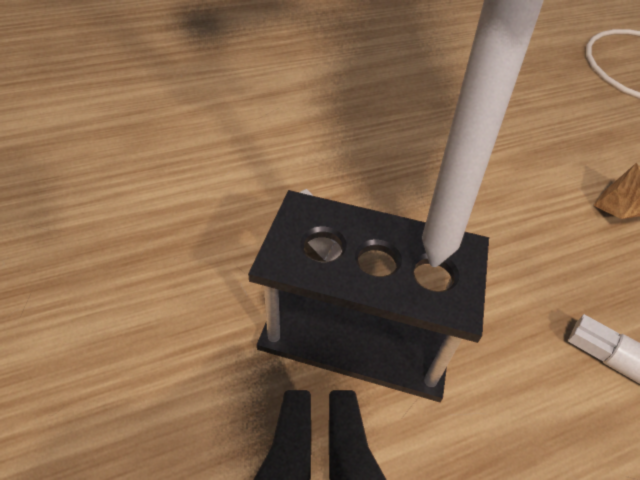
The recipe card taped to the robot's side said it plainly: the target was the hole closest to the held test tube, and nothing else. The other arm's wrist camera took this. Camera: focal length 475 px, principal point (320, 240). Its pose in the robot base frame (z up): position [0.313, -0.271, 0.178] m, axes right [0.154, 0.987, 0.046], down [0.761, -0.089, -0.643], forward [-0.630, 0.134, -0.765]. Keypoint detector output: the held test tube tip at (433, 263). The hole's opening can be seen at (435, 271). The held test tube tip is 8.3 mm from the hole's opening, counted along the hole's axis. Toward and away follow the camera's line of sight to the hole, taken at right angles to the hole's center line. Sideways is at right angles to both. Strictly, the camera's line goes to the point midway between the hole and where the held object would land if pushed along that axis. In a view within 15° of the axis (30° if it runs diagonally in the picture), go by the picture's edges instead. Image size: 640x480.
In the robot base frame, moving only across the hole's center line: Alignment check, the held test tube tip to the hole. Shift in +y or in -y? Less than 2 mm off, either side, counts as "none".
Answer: +y
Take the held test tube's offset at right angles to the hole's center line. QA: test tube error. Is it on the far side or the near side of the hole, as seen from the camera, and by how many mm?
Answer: Near side, 4.0 mm
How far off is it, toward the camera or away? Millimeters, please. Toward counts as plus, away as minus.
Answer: +4.0 mm
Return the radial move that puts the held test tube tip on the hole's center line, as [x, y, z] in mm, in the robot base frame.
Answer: [-2.6, 3.3, 0.0]
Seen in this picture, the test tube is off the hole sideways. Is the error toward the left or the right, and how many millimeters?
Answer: Toward the left, 1.3 mm
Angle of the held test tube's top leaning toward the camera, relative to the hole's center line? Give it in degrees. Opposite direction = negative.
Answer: -6.1
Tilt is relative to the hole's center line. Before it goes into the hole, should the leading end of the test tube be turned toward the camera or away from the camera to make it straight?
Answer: away
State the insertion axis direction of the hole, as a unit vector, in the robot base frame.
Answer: [0.00, 0.00, -1.00]
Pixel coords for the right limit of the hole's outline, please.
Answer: (454, 279)
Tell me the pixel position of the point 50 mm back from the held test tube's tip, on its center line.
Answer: (477, 120)
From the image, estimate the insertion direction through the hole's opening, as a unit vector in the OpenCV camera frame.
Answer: [-0.05, 0.64, 0.76]
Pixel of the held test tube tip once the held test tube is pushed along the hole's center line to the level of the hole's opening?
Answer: (428, 279)
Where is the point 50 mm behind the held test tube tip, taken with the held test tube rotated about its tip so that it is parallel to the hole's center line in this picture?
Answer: (483, 134)
